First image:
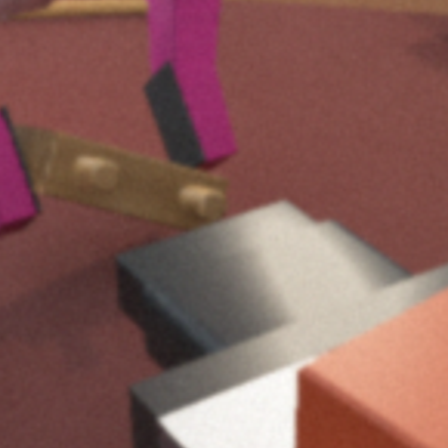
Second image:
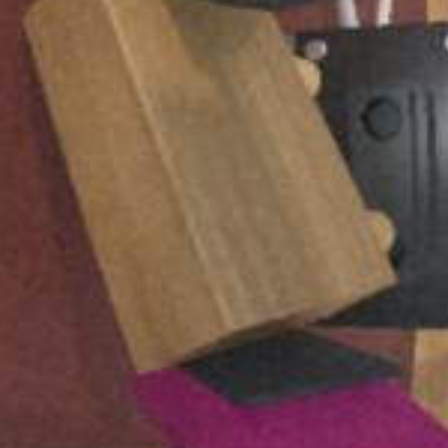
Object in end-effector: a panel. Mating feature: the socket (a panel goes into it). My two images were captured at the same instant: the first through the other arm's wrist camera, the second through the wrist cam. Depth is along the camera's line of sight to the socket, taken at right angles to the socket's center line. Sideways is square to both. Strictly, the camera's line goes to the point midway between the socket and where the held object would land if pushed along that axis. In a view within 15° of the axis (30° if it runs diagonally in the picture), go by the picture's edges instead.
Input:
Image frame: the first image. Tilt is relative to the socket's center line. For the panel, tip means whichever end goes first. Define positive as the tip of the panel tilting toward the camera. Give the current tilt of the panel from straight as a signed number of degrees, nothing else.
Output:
17.2
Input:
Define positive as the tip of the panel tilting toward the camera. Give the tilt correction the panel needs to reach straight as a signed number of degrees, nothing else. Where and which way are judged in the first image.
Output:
-17.2
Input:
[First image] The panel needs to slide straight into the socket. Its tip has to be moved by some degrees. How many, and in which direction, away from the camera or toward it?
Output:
17.2 degrees, away from the camera.
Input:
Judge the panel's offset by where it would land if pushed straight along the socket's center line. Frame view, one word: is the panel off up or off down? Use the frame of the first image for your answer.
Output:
up
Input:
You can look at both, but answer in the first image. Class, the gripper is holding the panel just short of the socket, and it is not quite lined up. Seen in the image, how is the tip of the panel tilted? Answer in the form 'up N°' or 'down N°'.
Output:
up 9.4°
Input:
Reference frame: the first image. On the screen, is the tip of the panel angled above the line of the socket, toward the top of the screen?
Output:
Yes
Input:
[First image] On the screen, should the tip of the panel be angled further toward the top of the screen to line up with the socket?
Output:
No
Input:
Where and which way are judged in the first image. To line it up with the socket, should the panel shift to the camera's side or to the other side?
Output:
the camera's side
